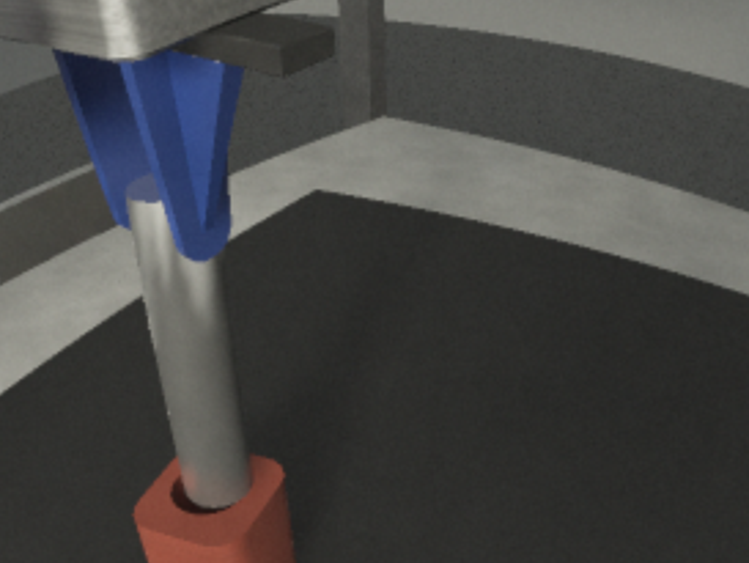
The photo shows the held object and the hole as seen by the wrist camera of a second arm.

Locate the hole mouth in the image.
(208, 487)
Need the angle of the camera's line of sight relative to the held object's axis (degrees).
47
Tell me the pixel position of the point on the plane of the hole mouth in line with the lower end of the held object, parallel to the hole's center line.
(220, 487)
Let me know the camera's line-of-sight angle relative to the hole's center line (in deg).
50
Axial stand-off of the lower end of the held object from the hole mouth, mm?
2 mm
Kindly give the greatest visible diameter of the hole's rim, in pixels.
78
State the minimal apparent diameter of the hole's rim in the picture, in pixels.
51
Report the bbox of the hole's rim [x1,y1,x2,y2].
[170, 462, 247, 514]
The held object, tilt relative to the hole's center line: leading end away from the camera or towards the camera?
Away
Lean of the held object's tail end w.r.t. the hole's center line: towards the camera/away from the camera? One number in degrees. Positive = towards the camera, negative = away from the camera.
3
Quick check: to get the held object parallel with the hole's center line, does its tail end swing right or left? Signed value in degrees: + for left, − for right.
1
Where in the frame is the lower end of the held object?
(219, 482)
